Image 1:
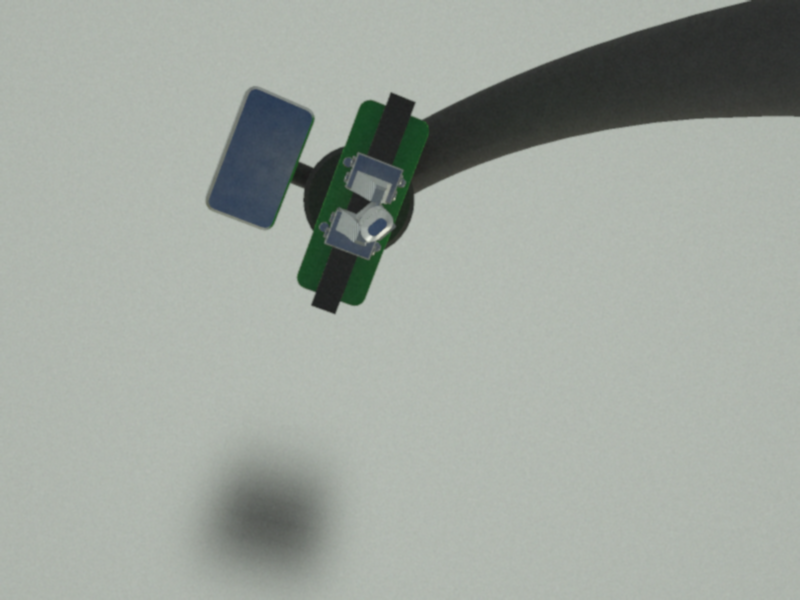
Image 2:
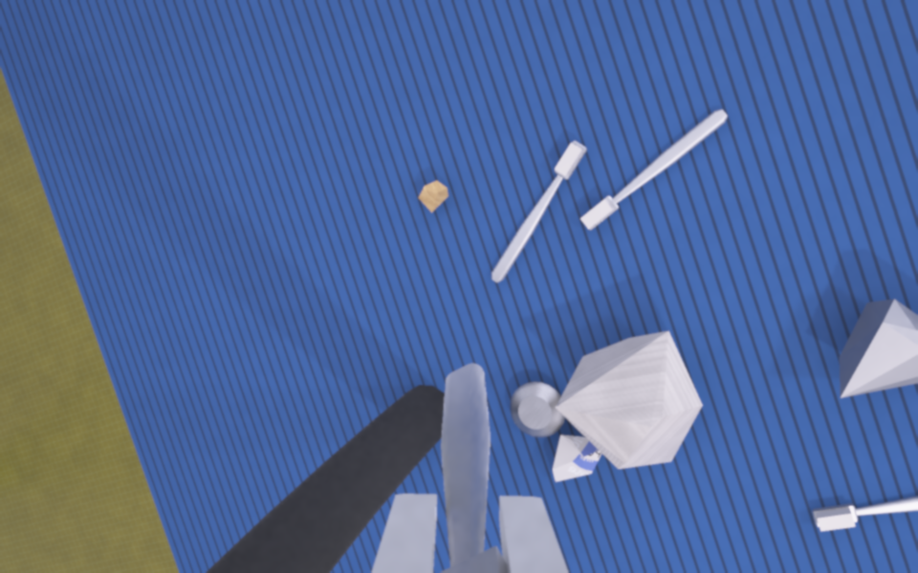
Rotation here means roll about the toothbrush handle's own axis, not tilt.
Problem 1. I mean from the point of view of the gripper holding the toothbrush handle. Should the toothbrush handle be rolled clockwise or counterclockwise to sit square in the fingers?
Clockwise

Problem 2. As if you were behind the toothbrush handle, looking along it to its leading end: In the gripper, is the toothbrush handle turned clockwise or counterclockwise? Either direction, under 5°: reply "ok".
Counterclockwise

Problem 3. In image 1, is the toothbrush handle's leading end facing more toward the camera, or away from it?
Toward
